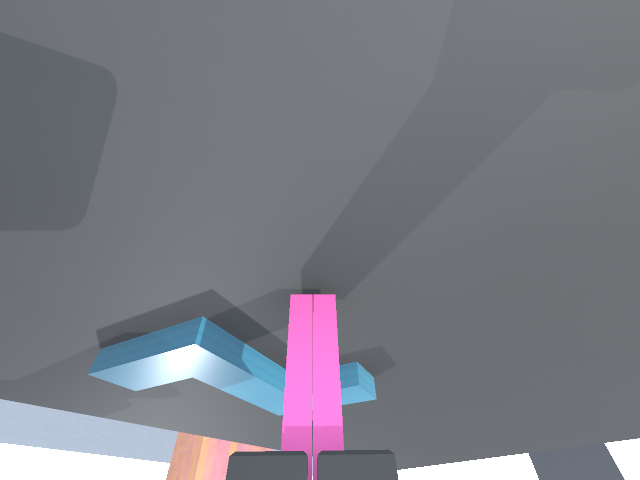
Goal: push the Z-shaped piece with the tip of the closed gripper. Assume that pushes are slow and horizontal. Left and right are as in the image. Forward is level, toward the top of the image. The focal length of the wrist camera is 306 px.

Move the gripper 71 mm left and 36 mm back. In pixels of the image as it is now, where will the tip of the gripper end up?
[157, 352]

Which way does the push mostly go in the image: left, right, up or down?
left

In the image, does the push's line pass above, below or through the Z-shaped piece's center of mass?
Above it

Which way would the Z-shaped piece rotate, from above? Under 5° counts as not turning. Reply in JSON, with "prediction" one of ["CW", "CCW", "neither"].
{"prediction": "CCW"}
